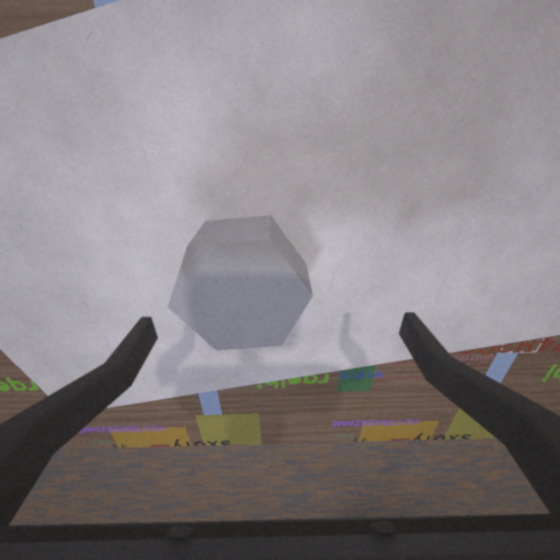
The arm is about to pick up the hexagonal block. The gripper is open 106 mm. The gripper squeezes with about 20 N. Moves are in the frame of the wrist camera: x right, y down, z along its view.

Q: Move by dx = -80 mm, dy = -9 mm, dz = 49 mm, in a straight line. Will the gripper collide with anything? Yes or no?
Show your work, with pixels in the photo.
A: Path of the gripper's tip: (278, 325) to (149, 297)
Height above the table: 74 mm to 26 mm
After 69 mm, a finger hits the hexagonal block at (277, 310).
Answer: Yes

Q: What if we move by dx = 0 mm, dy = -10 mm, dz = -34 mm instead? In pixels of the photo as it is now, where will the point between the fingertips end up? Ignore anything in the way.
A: (278, 312)

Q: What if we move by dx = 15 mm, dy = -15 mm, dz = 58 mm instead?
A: (302, 286)

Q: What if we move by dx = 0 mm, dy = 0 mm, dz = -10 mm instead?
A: (278, 330)

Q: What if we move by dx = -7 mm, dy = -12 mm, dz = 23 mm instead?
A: (265, 295)

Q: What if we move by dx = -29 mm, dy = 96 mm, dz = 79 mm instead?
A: (238, 440)

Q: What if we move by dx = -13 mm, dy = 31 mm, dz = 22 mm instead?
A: (253, 378)

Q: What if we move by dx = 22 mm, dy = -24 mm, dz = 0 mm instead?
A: (330, 270)

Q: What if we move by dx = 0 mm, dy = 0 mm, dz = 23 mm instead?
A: (278, 318)
